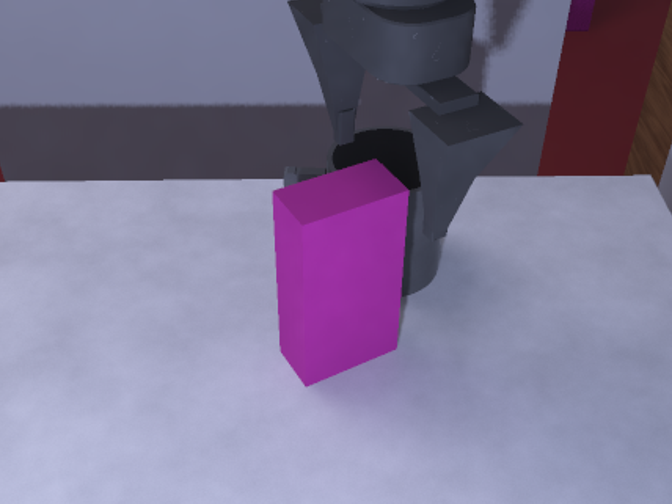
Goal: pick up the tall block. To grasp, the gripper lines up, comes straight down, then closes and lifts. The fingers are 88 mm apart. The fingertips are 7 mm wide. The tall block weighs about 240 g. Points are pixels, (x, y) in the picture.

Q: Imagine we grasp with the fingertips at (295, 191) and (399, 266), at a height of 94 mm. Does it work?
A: Yes.
